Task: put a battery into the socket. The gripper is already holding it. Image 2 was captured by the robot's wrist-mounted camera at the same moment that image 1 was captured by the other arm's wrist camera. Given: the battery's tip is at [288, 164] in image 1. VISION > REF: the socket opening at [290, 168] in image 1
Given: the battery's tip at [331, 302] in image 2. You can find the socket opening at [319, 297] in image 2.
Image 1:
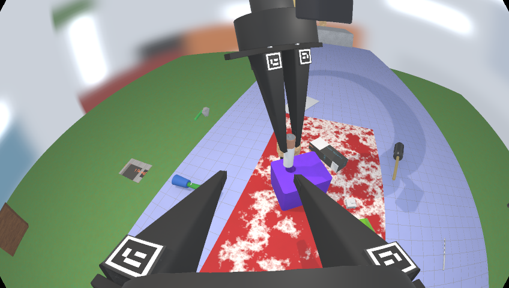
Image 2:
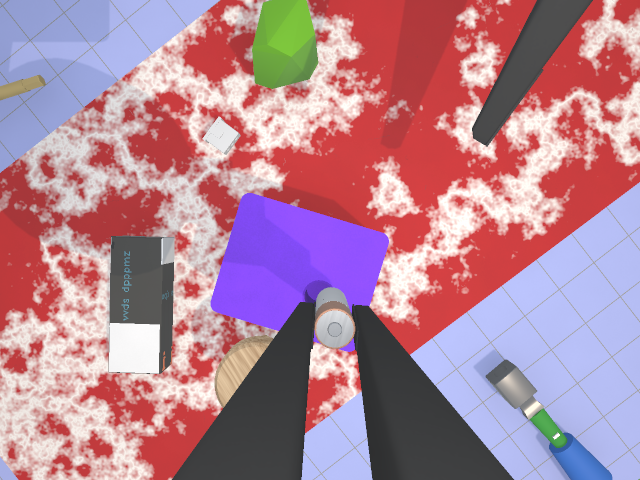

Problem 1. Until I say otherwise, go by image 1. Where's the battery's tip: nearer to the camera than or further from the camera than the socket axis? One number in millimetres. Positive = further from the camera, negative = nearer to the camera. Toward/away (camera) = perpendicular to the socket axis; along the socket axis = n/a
-3.8
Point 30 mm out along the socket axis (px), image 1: [292, 153]
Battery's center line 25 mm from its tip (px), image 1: [289, 151]
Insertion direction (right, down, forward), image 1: [0.08, 0.76, 0.65]
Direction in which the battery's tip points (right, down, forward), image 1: [0.08, 0.76, 0.65]
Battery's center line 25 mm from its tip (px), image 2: [332, 313]
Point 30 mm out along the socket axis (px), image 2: [318, 309]
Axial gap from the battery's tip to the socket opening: 12.6 mm
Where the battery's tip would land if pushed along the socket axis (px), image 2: [330, 297]
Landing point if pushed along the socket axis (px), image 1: [287, 169]
